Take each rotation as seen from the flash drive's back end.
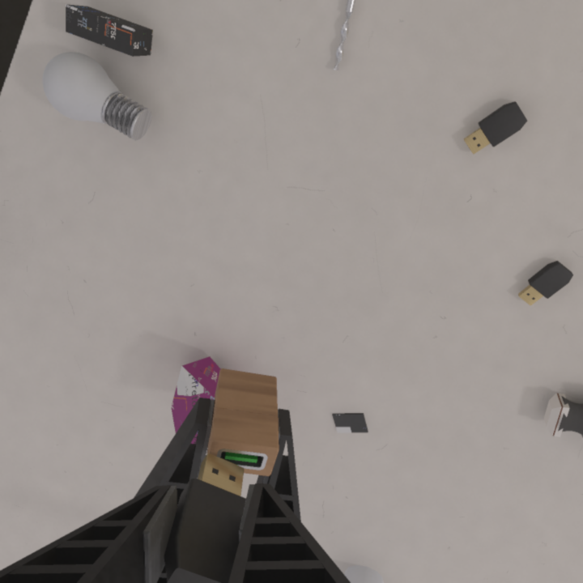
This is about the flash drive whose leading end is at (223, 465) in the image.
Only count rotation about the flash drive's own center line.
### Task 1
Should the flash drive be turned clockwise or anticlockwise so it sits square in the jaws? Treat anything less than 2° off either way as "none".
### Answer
anticlockwise

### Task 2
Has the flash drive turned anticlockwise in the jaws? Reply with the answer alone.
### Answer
no
